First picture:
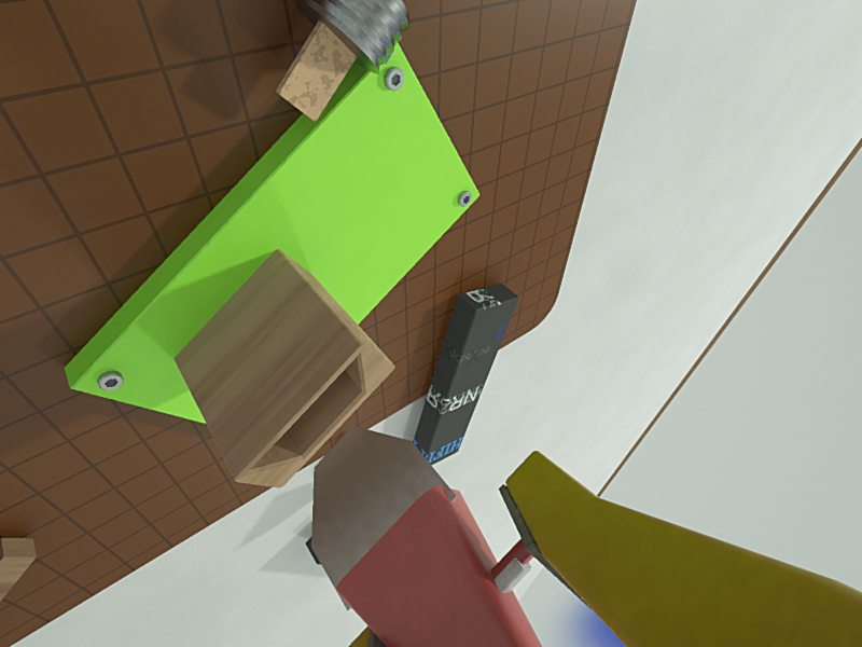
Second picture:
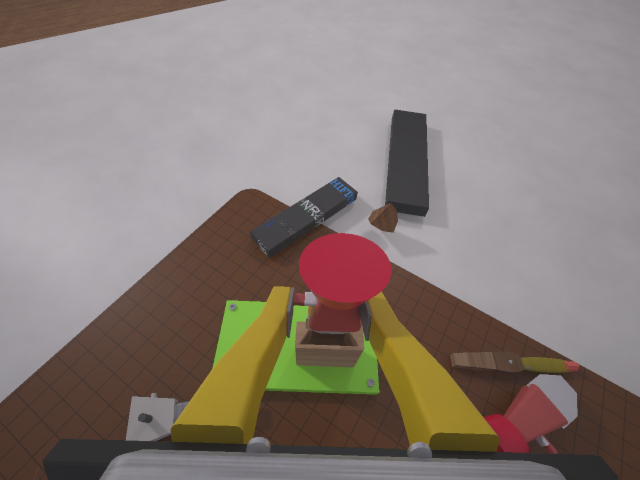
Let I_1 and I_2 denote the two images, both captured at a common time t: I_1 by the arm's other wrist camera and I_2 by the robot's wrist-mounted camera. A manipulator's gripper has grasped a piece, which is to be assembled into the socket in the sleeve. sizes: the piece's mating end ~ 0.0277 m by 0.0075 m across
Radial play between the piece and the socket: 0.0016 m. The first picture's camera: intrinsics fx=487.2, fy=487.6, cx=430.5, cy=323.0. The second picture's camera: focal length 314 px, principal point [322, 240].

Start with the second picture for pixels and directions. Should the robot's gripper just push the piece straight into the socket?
Yes. It's lined up and straight, so guide it straight in.
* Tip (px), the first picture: [338, 447]
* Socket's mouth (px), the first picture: [319, 420]
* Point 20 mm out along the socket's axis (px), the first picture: [367, 489]
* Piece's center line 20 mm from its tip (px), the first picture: [390, 523]
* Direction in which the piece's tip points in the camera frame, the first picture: [-0.60, -0.57, 0.55]
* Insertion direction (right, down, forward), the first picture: [-0.60, -0.57, 0.55]
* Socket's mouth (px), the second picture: [329, 335]
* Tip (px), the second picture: [330, 330]
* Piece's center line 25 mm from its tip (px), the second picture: [334, 313]
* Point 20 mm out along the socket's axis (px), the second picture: [332, 323]
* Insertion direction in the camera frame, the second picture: [-0.05, 0.57, 0.82]
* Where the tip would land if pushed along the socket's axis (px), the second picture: [329, 335]
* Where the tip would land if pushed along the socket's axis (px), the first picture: [319, 420]
